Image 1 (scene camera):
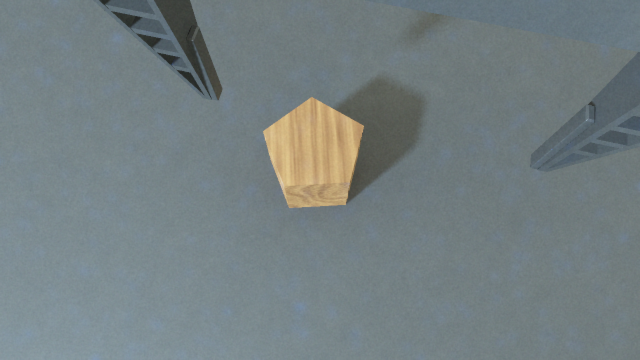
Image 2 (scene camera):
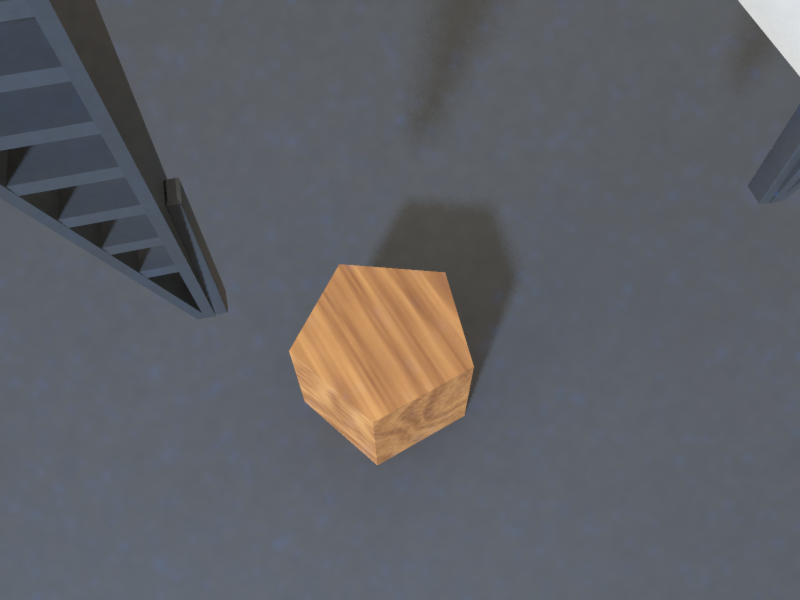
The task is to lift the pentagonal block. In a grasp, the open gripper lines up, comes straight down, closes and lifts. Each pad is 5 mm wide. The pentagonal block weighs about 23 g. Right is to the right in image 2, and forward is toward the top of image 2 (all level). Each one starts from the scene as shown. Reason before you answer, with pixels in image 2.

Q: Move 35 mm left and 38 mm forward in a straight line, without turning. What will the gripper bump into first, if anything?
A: Path of the gripper's tip: (501, 246) to (327, 103)
Height above the table: 71 mm to 71 mm
Nothing is in the way.
Answer: Nothing

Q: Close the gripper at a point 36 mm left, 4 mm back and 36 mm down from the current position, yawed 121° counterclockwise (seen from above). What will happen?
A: Open fingertips: (193, 227) and (497, 516)
Their height above the table: 35 mm
Way in: clear.
Between the pads: nothing. They close 4 mm short of it.
Answer: The fingers miss it, and close on air.

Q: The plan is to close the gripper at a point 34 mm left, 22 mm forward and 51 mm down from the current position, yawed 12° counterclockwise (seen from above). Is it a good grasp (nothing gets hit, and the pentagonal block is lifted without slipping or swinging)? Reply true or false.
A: Open fingertips: (155, 368) and (511, 224)
Their height above the table: 20 mm
Way in: clear.
The fingers overlap it by 10 mm from their tips.
They only catch its edge, so the first finger pushes it aside.
Answer: false
